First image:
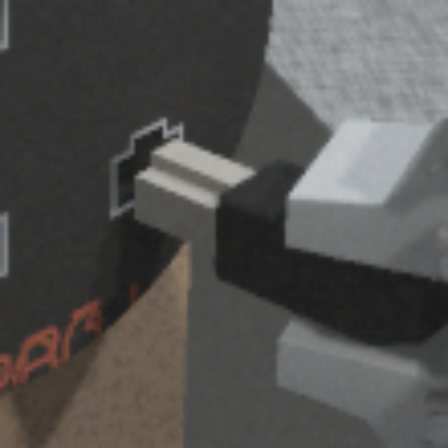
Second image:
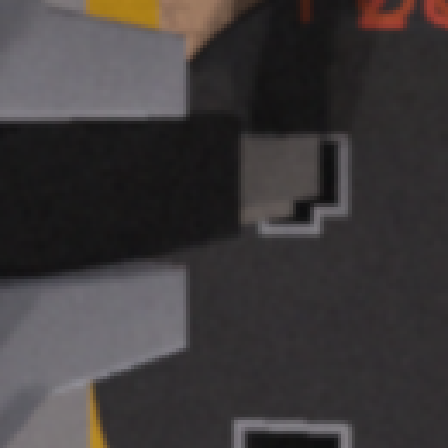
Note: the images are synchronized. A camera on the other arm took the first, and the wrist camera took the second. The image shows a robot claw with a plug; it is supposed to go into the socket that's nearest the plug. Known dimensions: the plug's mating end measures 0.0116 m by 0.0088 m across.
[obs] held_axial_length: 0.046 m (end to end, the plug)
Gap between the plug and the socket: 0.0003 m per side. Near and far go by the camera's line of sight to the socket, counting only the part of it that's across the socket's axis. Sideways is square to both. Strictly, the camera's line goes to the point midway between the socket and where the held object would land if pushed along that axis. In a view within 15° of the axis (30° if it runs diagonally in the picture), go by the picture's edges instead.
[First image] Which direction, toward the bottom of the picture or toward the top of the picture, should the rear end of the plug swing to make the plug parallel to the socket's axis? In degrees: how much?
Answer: Down, 1.9°
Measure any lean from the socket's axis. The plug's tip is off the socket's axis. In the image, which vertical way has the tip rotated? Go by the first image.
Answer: Down
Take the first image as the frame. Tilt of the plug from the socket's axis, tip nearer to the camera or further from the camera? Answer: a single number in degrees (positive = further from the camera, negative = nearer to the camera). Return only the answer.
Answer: -1.4
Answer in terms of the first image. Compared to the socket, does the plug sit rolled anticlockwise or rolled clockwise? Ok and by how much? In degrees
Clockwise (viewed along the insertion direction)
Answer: Clockwise, 0.4°
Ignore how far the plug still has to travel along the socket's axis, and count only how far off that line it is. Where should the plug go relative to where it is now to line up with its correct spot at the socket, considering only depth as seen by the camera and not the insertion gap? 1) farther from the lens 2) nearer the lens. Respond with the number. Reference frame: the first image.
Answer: 2
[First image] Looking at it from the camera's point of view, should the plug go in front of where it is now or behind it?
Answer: front
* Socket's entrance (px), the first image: (147, 169)
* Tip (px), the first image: (161, 180)
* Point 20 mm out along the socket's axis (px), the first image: (257, 221)
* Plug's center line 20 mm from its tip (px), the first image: (276, 229)
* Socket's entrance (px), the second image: (290, 174)
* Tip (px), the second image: (274, 165)
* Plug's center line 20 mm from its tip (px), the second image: (148, 179)
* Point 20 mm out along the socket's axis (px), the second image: (175, 187)
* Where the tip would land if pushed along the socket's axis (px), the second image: (285, 164)
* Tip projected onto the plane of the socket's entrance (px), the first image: (150, 175)
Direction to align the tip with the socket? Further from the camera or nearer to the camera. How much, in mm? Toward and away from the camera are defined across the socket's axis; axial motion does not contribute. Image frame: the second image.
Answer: Nearer, 0.5 mm
